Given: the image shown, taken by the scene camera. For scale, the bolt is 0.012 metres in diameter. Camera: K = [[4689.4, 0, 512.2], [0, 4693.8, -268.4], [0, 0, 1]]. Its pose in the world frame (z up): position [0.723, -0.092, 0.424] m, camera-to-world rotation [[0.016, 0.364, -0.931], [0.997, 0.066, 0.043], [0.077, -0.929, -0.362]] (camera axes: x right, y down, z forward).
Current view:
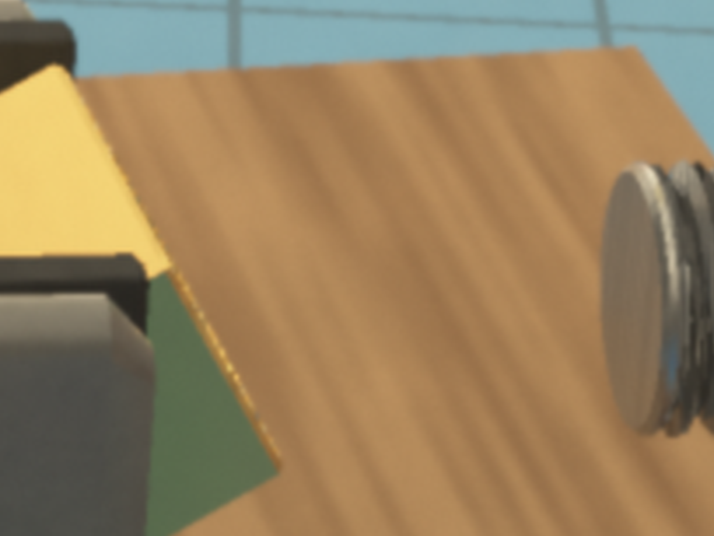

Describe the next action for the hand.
Swing the gripped hex nut's rear end 28 deg toward the top of the picture and 9 deg nearer to the camera, pivoting on its leading end. Move the gripped hex nut 2.0 mm toward the bottom of the picture and 4.2 mm nearer to the camera. Then push it straight on.
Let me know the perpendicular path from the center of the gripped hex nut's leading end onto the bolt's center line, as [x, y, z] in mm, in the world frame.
[4.6, 0.9, 0.2]
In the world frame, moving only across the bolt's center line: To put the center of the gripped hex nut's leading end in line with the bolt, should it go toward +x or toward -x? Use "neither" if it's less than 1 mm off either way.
+x
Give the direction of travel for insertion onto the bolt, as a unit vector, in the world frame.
[-0.19, 0.98, 0.00]
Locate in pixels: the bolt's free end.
(629, 300)
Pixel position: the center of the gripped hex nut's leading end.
(173, 265)
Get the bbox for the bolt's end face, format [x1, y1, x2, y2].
[598, 164, 663, 436]
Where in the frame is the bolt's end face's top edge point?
(625, 163)
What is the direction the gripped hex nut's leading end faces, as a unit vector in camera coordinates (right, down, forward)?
[0.87, -0.48, 0.11]
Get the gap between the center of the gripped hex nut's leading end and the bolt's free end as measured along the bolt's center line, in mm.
18.8
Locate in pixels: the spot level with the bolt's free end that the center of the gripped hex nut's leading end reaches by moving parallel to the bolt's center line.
(605, 252)
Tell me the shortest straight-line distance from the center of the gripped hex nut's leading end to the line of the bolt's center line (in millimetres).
4.7
